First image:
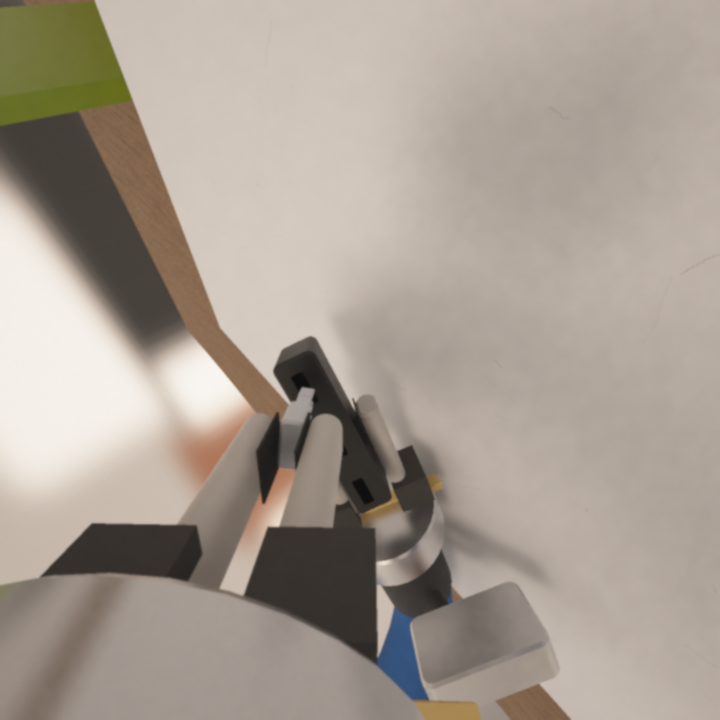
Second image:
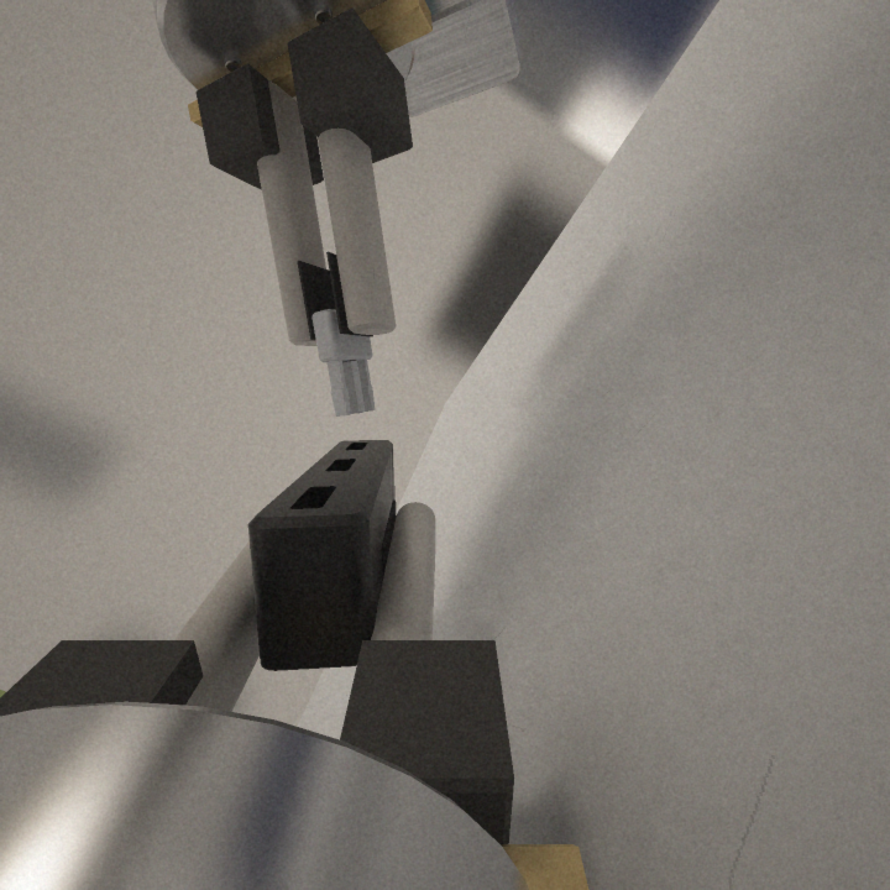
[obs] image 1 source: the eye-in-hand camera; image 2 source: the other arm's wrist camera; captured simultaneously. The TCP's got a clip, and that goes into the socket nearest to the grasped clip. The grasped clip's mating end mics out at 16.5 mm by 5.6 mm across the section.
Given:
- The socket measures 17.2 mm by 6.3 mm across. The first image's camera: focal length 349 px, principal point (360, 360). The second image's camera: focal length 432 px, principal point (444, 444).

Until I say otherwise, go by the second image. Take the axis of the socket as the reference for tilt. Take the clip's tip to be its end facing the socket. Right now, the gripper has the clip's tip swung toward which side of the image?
Right
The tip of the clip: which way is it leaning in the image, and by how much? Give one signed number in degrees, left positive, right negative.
-6°
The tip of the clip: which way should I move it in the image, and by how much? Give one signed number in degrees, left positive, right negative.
6°
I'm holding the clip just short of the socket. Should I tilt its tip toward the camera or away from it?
Away from the camera.
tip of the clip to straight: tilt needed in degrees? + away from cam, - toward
+3°
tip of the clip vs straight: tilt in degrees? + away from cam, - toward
-3°
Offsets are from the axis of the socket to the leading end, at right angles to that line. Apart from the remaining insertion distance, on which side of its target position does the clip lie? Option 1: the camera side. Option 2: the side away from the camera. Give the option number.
1
